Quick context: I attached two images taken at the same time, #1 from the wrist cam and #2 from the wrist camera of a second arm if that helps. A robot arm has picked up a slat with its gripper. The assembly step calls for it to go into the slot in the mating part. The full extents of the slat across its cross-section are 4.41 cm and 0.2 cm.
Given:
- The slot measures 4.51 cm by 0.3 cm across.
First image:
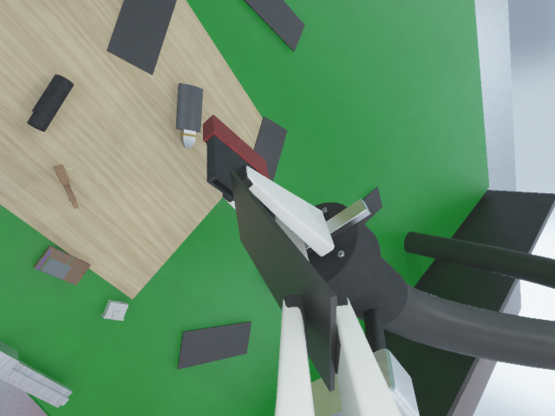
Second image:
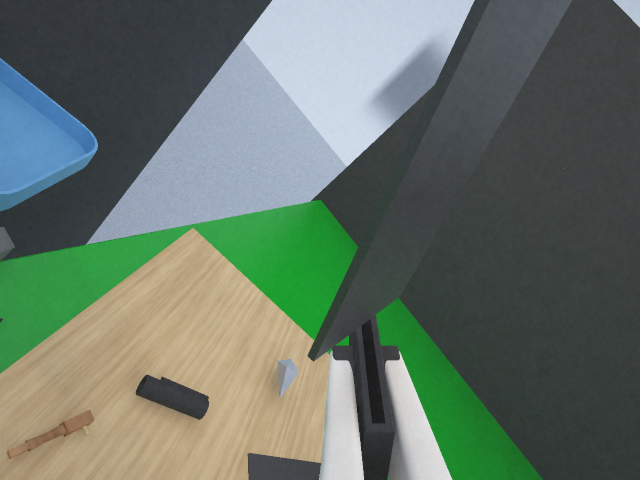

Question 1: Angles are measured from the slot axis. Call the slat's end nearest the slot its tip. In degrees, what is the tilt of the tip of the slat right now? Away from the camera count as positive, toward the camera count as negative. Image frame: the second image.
-3°

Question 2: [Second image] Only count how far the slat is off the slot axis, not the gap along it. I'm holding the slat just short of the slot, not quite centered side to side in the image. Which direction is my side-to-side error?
Leftward.

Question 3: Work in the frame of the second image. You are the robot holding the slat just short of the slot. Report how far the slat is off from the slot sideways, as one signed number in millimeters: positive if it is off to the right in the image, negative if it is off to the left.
-2.7 mm

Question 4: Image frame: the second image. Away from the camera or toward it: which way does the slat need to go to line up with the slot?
toward

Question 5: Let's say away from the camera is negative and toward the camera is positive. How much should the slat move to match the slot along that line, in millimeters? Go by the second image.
+3.4 mm

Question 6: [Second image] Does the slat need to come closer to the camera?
Yes.

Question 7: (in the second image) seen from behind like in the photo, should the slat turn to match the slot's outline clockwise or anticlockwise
anticlockwise

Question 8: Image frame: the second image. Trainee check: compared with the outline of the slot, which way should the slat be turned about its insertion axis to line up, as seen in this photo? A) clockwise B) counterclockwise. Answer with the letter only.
B

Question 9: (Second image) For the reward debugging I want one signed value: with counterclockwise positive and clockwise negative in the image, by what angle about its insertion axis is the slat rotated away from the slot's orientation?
-39°

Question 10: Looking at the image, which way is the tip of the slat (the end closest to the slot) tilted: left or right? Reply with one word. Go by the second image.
left

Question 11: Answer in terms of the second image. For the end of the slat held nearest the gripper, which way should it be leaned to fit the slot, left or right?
left

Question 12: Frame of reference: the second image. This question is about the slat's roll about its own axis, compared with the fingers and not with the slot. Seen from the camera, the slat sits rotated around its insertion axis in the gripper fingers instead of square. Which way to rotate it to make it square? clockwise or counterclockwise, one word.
clockwise

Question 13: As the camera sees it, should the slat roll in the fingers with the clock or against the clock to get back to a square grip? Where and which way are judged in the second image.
with the clock
